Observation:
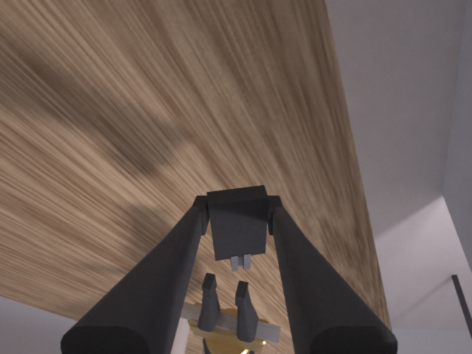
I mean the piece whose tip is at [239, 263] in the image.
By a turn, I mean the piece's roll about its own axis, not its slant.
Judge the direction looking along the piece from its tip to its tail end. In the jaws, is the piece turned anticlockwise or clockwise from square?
Clockwise

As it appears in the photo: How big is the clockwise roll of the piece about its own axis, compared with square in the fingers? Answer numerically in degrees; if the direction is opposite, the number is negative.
-10

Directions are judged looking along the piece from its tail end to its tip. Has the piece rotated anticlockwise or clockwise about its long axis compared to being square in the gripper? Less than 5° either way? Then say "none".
Anticlockwise

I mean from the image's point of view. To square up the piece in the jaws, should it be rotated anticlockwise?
No

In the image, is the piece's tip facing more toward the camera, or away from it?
Away
